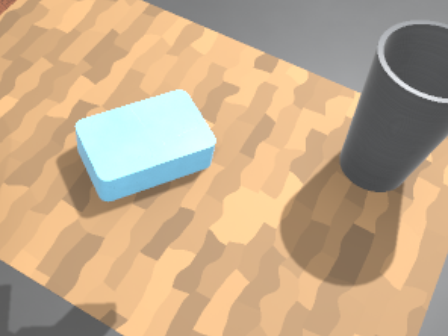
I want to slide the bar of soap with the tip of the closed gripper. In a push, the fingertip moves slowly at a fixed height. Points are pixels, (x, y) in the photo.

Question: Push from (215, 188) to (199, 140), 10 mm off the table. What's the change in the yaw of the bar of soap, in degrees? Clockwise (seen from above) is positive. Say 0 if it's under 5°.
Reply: -23
